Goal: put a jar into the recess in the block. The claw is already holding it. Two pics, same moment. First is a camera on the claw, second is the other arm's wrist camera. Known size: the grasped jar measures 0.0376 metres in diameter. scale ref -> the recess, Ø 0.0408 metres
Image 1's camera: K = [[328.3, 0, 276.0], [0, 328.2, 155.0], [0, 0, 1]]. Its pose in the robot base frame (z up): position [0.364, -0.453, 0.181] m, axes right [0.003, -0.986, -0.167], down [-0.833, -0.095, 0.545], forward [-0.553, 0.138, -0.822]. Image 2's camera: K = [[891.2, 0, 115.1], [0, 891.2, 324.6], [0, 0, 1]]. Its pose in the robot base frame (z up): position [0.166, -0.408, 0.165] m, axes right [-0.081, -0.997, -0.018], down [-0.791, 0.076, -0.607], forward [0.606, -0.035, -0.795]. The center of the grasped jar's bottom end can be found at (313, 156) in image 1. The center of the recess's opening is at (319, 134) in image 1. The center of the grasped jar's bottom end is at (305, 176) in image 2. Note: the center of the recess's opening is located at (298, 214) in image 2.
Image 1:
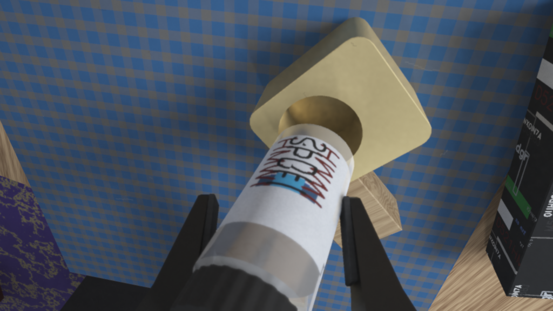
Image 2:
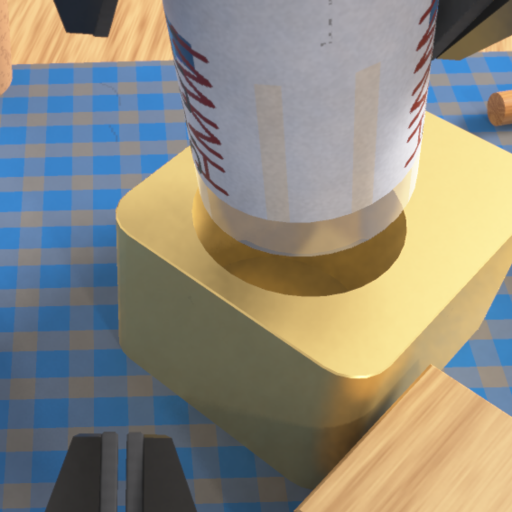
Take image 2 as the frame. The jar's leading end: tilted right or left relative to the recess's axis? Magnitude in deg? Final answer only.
9 degrees right
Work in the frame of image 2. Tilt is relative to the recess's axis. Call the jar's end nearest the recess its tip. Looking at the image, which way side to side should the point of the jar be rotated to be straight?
Left
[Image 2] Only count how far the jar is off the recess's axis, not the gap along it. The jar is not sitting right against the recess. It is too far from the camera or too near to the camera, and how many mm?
Too near to the camera, by 4.4 mm.
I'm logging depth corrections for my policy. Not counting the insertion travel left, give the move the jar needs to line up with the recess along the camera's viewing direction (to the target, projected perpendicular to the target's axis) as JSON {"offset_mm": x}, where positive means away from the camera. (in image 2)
{"offset_mm": 4.4}
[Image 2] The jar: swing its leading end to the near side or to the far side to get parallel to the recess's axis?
Near side
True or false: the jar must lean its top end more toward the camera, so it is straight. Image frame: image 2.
False
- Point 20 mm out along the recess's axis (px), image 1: (316, 157)
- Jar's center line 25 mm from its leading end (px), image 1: (296, 192)
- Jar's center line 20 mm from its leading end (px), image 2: (302, 93)
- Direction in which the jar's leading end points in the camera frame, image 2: [0.20, 0.52, 0.83]
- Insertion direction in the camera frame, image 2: [0.02, 0.61, 0.79]
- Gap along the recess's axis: 13.8 mm
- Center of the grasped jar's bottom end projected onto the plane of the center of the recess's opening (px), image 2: (294, 230)
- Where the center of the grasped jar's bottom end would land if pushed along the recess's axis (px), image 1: (315, 141)
